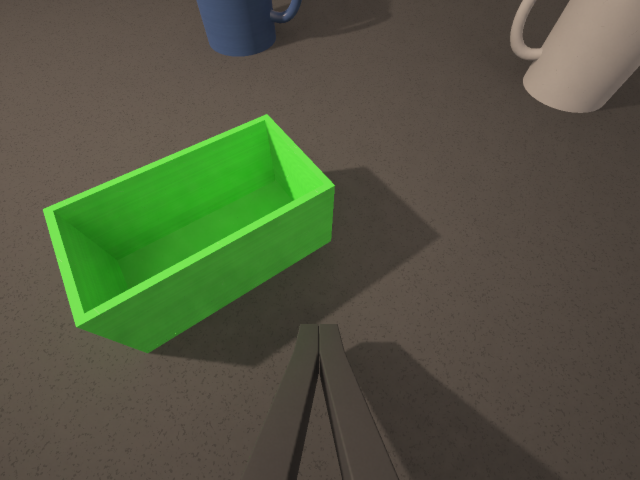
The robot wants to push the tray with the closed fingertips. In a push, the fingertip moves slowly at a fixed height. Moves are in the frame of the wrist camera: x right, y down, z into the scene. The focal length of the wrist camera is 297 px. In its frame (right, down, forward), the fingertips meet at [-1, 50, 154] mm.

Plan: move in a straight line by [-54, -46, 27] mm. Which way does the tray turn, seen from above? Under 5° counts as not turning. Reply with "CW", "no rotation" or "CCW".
no rotation
